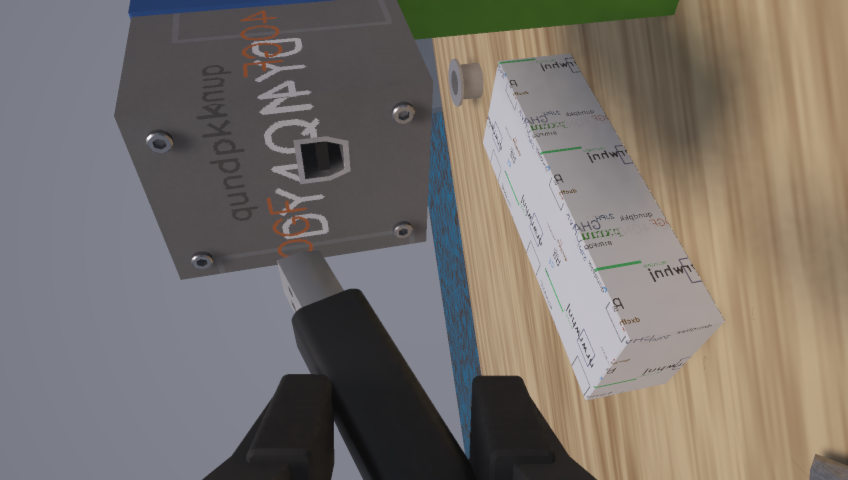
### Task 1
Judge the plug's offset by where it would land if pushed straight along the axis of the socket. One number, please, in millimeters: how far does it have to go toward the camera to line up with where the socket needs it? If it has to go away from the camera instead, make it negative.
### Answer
+6 mm
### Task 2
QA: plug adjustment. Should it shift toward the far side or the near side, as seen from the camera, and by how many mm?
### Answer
Near side, 6 mm
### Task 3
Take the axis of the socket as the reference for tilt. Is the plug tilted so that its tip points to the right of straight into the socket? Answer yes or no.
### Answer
no
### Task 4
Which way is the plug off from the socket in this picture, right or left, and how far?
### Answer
Left, 7 mm
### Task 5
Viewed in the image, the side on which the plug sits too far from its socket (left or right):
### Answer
Left
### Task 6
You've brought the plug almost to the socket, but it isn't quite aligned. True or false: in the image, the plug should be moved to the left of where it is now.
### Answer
False
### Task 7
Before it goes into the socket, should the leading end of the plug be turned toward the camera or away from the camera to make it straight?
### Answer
toward
